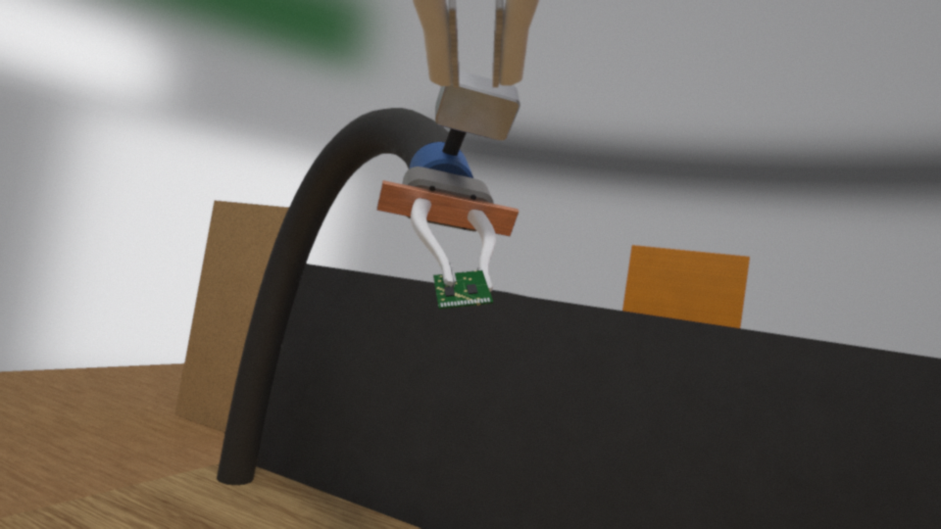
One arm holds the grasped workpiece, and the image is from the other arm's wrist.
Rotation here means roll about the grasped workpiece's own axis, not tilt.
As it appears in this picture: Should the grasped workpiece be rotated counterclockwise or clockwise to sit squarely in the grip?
Clockwise
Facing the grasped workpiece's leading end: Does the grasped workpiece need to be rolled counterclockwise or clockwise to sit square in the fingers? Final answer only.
Clockwise
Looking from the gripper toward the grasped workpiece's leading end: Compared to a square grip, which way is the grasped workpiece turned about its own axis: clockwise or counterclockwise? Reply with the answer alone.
Clockwise
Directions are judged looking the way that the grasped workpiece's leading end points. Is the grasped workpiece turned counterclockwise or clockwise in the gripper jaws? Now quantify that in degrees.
18 degrees clockwise
